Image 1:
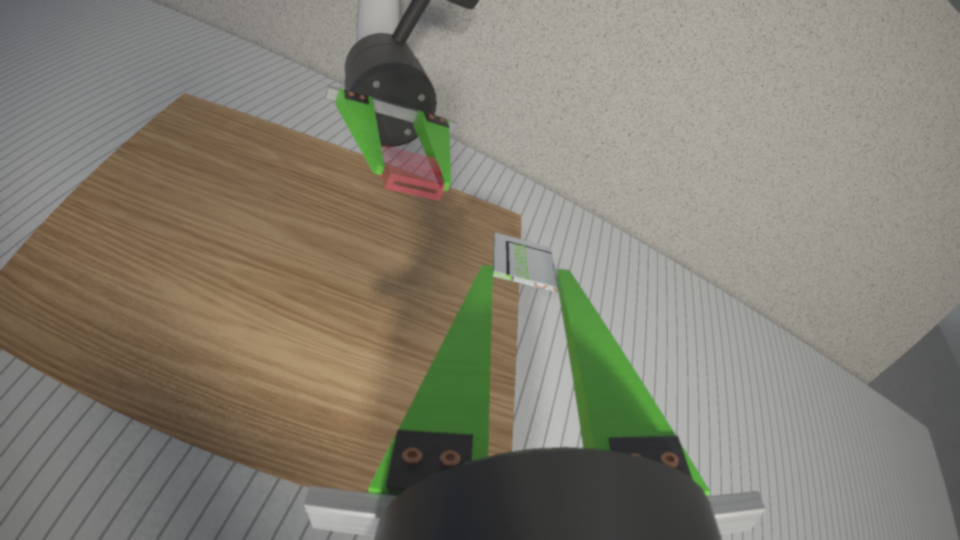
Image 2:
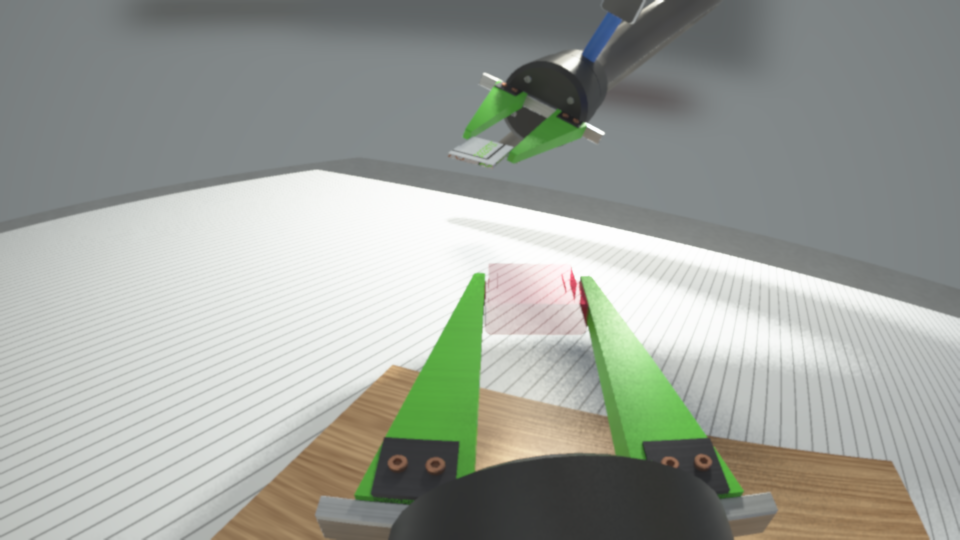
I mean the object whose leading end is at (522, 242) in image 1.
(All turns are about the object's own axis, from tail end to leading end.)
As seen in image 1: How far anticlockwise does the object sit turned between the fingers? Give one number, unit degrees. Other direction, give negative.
-13
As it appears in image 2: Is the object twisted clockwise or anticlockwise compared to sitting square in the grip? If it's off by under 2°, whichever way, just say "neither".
anticlockwise
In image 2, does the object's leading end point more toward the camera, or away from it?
toward
